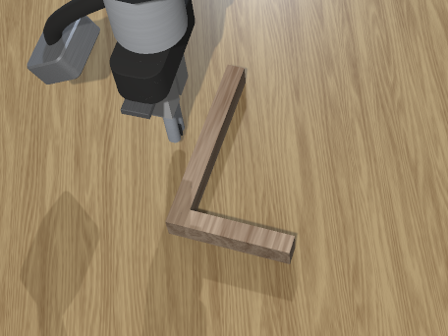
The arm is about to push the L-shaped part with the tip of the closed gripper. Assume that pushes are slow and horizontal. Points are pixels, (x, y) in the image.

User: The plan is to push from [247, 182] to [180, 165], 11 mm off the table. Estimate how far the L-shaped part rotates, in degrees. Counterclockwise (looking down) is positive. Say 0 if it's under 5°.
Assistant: 0

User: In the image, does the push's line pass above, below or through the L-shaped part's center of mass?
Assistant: Through it

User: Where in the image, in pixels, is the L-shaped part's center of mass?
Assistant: [218, 178]
